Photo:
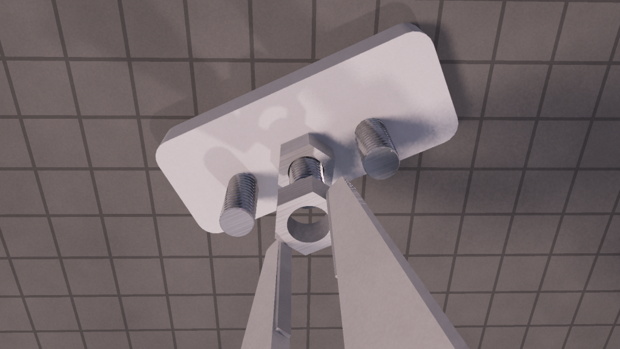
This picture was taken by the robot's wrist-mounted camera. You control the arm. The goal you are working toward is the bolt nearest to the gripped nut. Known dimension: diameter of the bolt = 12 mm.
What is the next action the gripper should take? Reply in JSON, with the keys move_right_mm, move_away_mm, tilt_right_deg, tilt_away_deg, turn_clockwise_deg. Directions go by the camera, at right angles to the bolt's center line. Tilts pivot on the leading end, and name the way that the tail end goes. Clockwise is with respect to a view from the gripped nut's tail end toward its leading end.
{"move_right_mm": 0.0, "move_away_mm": 0.0, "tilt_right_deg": 0, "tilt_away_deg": 0, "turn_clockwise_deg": 0}
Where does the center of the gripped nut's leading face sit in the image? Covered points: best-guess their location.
(307, 206)
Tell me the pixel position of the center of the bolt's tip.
(307, 194)
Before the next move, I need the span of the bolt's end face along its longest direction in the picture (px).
35
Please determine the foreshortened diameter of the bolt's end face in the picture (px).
30
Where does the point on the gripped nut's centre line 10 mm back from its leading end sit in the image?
(308, 224)
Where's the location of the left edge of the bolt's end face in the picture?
(289, 195)
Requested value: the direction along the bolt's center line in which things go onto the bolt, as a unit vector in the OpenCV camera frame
[-0.03, -0.47, 0.88]
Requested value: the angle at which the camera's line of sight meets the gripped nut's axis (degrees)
31.5
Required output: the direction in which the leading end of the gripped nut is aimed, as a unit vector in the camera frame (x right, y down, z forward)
[-0.04, -0.46, 0.89]
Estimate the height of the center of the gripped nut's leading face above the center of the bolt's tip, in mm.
7.4
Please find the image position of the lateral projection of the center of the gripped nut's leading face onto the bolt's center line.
(307, 206)
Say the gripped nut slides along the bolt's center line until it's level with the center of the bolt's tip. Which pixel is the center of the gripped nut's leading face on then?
(307, 194)
